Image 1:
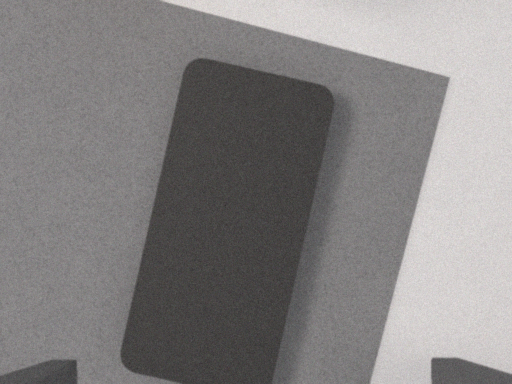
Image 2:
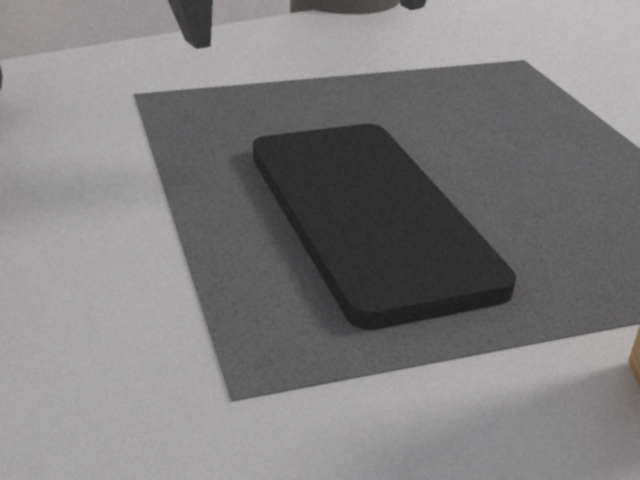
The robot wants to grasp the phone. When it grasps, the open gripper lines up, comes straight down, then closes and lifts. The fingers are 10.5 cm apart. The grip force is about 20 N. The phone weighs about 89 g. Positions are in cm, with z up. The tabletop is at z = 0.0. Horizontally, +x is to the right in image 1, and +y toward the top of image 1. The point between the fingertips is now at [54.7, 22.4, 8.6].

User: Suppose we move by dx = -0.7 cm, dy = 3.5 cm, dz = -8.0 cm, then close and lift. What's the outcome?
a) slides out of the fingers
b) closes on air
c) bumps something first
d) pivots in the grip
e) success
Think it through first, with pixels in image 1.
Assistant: Open fingertips: [134, 230] and [346, 229]
Their height above the table: 0.6 cm
Way in: clear.
The fingers overlap it by 0.3 cm from their tips.
Width at the pads: 7.9 cm
Once gripped, the pads press on it about 10° from head-on.
Weight: about 89 g
Center of mass: [228, 227], 0.1 cm horizontally from the middle of where it's gripped
The pads can hold that.
Answer: e
